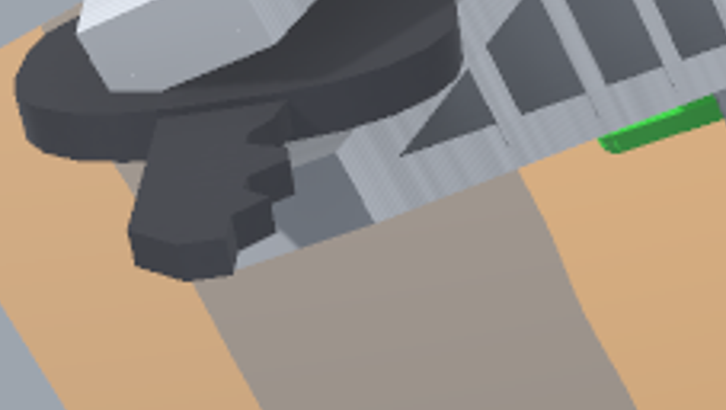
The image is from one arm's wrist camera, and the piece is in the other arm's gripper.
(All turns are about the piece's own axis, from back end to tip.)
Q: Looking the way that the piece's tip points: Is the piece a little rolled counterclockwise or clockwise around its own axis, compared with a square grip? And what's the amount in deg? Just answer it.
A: counterclockwise, 20°
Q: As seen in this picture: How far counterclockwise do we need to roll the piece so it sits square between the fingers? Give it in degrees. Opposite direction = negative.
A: 20
